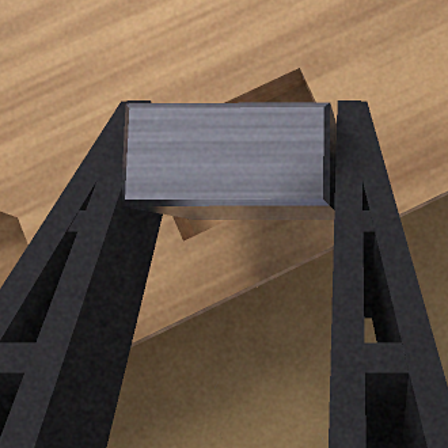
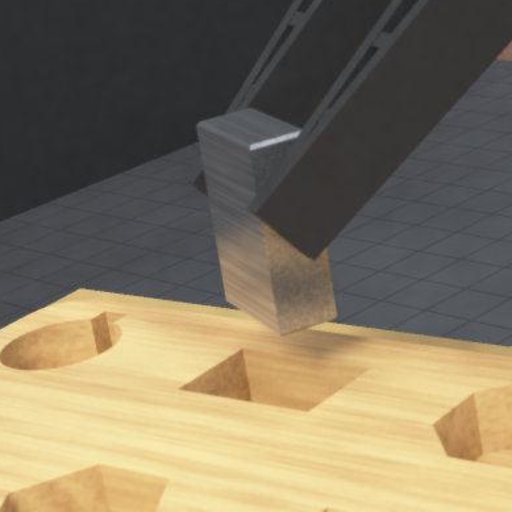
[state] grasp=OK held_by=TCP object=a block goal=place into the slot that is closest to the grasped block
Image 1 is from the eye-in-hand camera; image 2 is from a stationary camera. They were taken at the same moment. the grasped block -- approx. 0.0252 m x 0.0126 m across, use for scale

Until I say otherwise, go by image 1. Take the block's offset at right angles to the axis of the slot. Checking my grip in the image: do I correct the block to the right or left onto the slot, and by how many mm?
Left, 6.6 mm
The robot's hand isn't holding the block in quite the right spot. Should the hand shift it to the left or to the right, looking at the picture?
It should shift it to the left.
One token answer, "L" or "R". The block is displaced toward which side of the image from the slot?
R
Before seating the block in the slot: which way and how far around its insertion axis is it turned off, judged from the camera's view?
clockwise 25.5°
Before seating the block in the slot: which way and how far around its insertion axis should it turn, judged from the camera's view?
counterclockwise 25.5°
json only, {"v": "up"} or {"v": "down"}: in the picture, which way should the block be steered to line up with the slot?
{"v": "up"}
